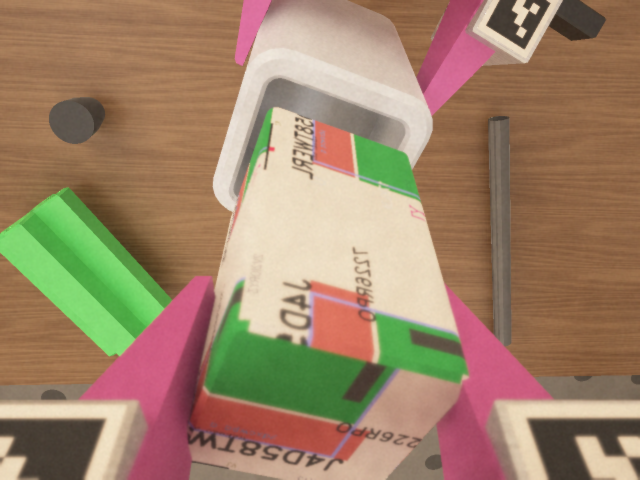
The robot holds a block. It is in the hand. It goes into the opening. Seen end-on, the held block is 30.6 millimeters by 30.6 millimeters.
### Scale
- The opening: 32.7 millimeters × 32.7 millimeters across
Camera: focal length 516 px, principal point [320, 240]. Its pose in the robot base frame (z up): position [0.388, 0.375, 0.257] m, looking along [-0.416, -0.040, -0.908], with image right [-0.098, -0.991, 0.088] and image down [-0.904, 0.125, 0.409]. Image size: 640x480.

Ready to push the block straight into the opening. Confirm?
Yes. It's lined up and straight, so slide it straight in.
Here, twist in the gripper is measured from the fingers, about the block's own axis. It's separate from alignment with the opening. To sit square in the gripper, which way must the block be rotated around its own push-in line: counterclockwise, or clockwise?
It must be rotated counterclockwise, by 21 degrees.
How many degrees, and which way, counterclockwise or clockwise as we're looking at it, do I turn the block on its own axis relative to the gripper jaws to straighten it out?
21 degrees counterclockwise
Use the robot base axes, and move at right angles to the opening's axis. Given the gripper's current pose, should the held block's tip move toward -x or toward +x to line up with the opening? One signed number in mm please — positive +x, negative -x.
0.1
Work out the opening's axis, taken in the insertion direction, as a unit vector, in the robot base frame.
[0.23, -0.10, -0.97]
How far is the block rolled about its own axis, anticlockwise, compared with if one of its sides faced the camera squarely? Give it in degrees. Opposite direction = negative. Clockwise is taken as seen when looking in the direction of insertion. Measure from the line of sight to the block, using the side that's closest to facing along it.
-21
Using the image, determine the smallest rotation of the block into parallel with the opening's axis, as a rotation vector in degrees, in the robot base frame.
[0, 0, 0]
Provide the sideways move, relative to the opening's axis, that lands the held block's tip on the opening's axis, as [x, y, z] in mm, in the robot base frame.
[0.1, 0.0, 0.0]
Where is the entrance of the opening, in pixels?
[316, 164]
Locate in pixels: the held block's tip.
[316, 189]
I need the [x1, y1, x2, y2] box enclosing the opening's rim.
[229, 75, 411, 236]
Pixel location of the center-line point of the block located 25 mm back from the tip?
[315, 264]
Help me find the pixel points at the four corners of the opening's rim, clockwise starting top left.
[270, 75], [411, 127], [352, 236], [229, 198]
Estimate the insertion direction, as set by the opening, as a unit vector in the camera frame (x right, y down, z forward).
[0.00, -0.61, 0.79]
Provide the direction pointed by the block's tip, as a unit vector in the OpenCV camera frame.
[0.00, -0.62, 0.79]
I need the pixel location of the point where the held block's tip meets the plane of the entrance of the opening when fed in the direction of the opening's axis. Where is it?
[316, 164]
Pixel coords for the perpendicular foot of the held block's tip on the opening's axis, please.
[316, 189]
